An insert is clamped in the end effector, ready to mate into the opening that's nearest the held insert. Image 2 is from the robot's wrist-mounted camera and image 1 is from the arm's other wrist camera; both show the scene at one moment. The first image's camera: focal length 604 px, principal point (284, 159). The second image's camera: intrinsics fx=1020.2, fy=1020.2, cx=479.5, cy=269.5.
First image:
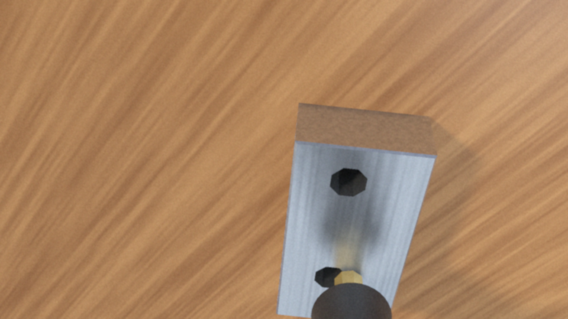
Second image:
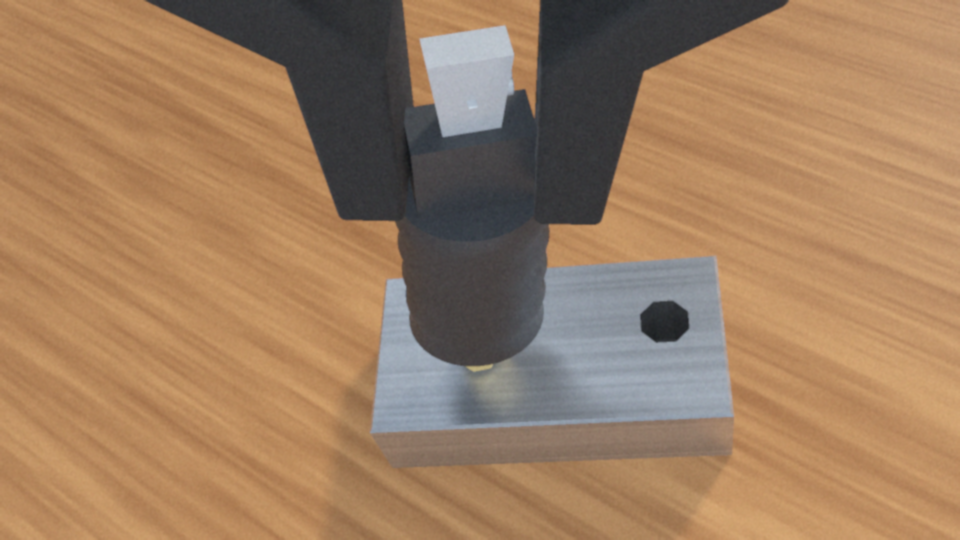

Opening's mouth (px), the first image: (330, 277)
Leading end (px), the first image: (348, 281)
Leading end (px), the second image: (478, 353)
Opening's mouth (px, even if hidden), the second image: (476, 332)
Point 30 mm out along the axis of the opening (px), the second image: (435, 223)
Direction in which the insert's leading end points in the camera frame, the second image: [0.02, 0.54, 0.84]
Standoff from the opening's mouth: 0.9 mm
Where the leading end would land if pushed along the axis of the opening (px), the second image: (479, 355)
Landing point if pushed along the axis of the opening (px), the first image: (348, 278)

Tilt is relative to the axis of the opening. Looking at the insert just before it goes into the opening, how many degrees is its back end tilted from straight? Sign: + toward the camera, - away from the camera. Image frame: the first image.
+9.4°

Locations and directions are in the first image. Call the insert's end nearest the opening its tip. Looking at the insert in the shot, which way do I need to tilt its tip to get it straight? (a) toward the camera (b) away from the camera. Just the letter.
a

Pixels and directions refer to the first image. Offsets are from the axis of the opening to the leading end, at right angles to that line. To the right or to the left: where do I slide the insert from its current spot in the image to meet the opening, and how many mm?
To the left, 4.3 mm

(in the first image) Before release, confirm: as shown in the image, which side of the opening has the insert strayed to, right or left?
Right

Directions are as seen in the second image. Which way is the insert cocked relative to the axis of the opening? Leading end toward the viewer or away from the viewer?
Away

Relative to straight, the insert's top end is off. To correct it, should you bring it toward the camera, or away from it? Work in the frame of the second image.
away
